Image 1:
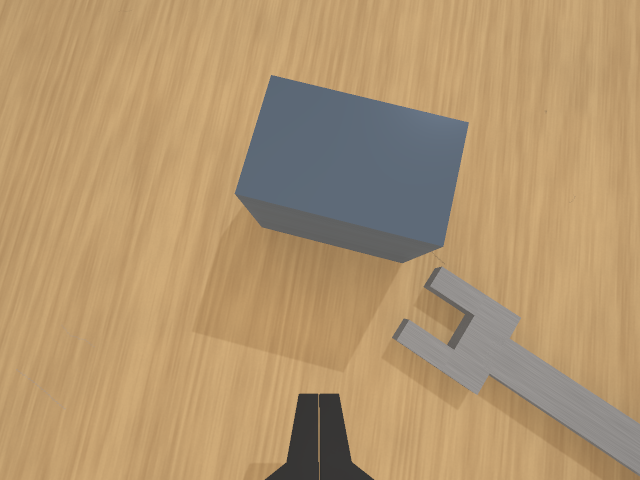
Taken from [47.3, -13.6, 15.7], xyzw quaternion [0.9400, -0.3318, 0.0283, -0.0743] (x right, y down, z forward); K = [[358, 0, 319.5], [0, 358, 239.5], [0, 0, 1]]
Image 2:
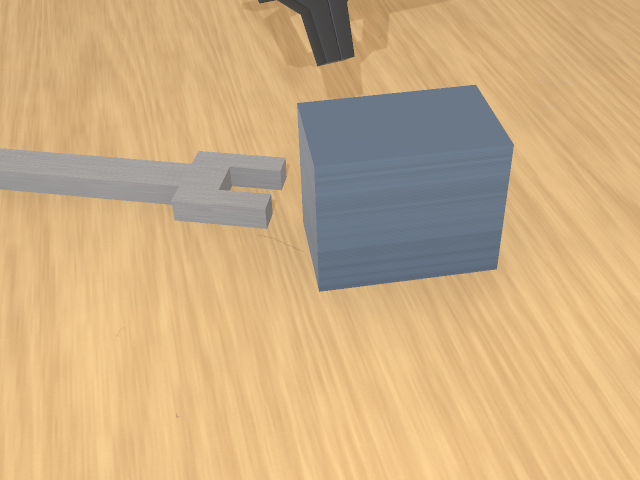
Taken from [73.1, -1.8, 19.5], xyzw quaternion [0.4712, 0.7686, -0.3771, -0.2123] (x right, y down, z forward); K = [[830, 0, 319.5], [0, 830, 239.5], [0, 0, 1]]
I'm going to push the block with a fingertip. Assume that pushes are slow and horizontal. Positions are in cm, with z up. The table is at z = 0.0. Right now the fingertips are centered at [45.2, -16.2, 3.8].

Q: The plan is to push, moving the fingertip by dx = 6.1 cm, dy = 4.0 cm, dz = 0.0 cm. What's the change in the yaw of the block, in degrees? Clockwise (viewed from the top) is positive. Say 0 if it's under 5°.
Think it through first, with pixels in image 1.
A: The push goes from [318, 409] to [382, 194].
In image 1, it goes mostly up.
The center of mass is at [347, 184]. Projected to the push's height, it's at [349, 173].
The push's line passes right of the center of mass.
Pushing up, right of the center of mass, turns it counterclockwise.
Answer: -25

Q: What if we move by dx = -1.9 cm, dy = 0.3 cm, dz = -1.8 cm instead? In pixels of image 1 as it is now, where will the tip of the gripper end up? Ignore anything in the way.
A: [271, 422]
